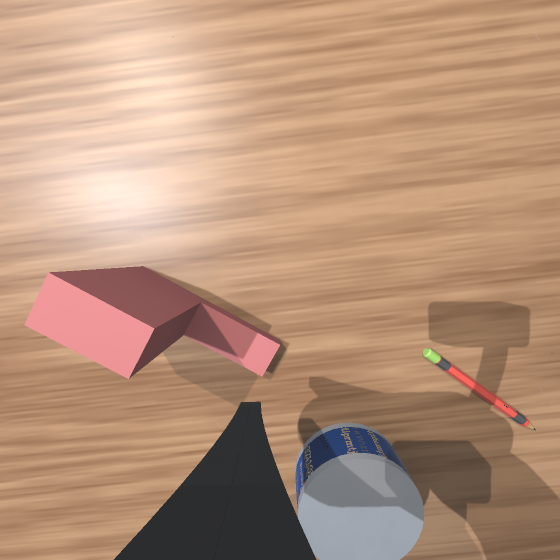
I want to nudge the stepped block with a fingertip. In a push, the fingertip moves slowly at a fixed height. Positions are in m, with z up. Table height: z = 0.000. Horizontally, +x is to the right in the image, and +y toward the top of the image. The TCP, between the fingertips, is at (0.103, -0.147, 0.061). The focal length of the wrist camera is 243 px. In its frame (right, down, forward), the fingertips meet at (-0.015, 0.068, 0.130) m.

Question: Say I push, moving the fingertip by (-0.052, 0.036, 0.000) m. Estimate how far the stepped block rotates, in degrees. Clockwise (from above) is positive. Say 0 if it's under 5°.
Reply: 0

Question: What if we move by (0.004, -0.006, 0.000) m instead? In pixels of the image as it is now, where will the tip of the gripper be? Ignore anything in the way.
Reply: (258, 416)

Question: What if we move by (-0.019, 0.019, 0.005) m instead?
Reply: (211, 378)
